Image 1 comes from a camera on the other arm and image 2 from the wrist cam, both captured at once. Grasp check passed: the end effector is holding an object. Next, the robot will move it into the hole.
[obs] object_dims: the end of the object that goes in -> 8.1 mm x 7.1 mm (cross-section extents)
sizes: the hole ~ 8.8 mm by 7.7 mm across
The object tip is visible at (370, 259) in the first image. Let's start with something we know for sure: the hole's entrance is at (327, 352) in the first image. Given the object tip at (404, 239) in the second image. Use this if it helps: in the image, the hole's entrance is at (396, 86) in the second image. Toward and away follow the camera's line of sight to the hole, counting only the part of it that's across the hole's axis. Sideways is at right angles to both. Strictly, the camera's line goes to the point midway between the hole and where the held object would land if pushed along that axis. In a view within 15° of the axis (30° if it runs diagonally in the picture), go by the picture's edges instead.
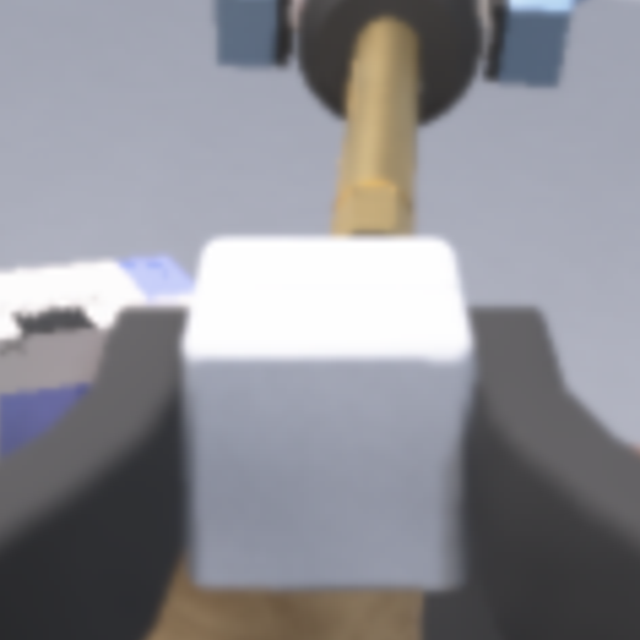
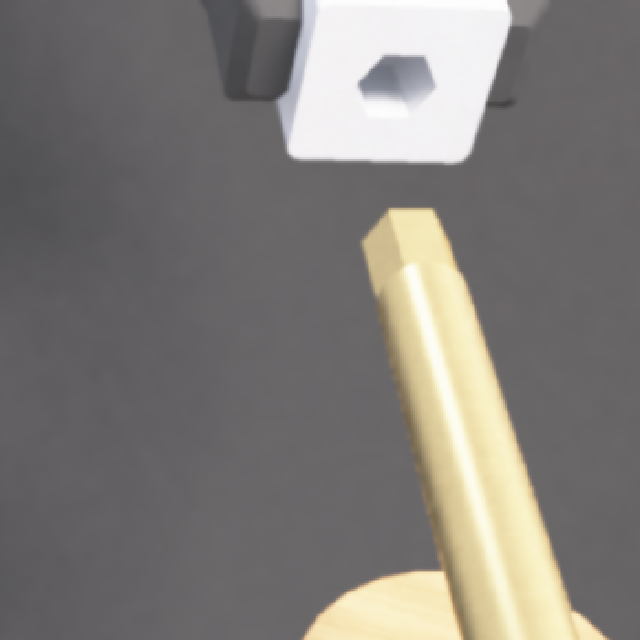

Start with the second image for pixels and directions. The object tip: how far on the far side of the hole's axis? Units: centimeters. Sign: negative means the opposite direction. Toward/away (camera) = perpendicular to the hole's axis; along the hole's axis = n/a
-0.17
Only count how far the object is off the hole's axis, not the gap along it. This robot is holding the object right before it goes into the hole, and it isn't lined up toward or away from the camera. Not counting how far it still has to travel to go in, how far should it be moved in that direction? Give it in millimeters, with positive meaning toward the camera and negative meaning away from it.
-1.7 mm
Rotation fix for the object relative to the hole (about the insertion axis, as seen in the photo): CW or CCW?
CW
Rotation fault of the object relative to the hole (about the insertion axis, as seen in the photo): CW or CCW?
CCW
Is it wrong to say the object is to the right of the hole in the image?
Yes
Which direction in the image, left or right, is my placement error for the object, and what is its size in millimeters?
Left, 3.6 mm
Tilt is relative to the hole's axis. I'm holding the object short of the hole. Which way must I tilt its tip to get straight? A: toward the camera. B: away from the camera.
A
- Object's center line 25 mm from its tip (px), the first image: (378, 165)
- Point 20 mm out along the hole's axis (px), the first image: (328, 276)
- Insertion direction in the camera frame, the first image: [-0.06, 0.32, -0.95]
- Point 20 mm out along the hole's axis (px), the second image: (434, 204)
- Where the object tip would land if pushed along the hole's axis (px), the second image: (359, 85)
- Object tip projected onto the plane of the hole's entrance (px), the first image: (376, 354)
